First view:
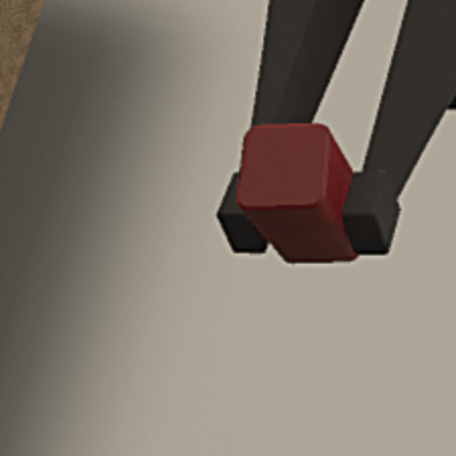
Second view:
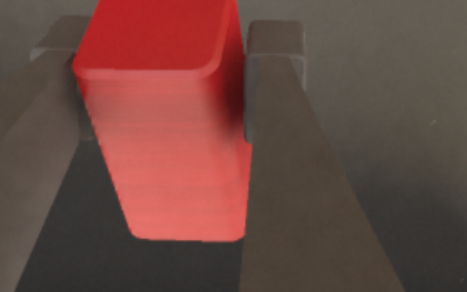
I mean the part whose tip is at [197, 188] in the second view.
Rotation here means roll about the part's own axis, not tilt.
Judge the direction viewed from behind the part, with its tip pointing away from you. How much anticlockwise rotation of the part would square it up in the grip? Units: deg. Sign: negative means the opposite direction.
+4
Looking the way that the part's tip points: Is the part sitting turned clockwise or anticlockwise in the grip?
clockwise
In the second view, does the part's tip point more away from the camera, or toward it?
away
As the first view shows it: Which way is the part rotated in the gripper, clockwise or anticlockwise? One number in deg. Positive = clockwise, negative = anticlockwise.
-4
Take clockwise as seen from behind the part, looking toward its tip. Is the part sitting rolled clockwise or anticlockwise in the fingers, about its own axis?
clockwise
